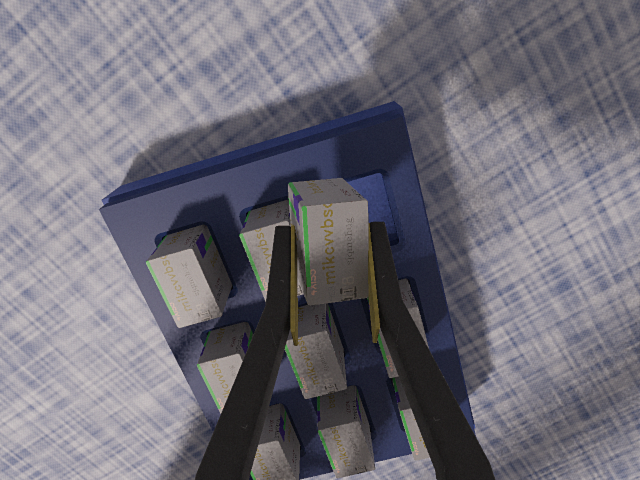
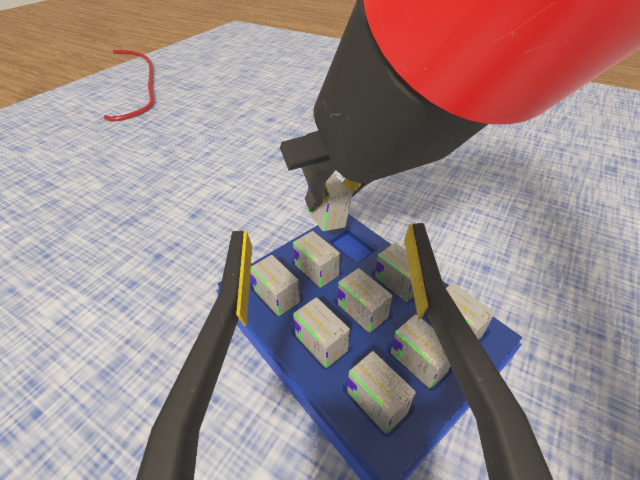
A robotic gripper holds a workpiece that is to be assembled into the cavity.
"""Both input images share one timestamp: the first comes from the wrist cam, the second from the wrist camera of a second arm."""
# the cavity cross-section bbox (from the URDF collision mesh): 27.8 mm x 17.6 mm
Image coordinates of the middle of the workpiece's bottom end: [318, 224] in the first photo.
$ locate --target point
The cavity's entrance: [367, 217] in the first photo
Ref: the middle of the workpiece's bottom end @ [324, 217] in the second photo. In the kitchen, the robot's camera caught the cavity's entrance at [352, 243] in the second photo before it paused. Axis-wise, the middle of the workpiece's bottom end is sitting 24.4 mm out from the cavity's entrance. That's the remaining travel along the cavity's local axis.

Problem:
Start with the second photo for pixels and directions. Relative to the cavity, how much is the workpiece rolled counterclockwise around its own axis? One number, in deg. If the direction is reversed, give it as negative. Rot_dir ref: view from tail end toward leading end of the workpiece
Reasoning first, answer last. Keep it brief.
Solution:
Across its leading end, its midline runs from [313, 219] to [335, 215]
Matched to the cavity, that would run from [315, 221] to [334, 213]
So it's rolled about 15° clockwise
So: -15
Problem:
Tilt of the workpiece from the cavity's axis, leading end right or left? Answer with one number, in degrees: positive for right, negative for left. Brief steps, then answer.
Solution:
Leading end at [324, 217]
20 mm back along its center line: [329, 190]
If it were straight, that would be at [324, 192]
The difference has a component of 4.7 px right
At about 1.64 px/mm, that's 4.7 / 1.64 = 2.9 mm
Its tail end leans asin(2.9 / 20) = 8° that way, so its leading end points left
So: -8
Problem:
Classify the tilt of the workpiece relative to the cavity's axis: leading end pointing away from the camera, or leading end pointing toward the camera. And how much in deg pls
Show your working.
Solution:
If it were straight, the workpiece would be seen about 49° from end-on
It's seen about 56° from end-on
Its tail end leans 56 - 49 = 7° away from the camera, so its leading end points toward the camera
So: toward, 7°
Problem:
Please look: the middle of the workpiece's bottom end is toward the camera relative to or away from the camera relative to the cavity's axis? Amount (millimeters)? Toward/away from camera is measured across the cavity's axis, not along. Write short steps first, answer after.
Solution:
The second photo: leading end at [324, 217], cavity at [352, 243]
The first photo: leading end at [318, 224], cavity at [367, 217]
Let g be the gap along the axis, d the offset away from the second photo's camera, and s the offset to the right in the second photo
s ≈ -18.8 mm
In the second photo it looks 15.5 mm out along the axis: 0.71 g + 0.71 d + 0.04 s = 15.5
In the first photo it looks -2.5 mm out along the axis: 0.36 g - 0.67 d + 0.65 s = -2.5
Solving: g = 24.3 mm, d = -1.4 mm
So: toward, 1.4 mm
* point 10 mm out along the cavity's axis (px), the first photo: [370, 228]
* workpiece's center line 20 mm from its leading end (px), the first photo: [332, 247]
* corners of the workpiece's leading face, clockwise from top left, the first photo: [287, 182], [343, 177], [346, 262], [293, 268]
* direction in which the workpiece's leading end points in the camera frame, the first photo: [-0.19, -0.34, 0.92]
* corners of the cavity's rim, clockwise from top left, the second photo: [329, 238], [347, 227], [375, 248], [357, 260]
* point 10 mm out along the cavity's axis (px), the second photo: [353, 232]
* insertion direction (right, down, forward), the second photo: [0.02, 0.71, 0.70]
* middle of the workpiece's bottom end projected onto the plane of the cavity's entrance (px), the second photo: [325, 244]
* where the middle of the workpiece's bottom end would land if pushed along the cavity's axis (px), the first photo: [317, 198]
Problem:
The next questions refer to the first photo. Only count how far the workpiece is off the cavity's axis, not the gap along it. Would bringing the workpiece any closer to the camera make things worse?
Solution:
Yes
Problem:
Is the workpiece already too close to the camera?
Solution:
Yes
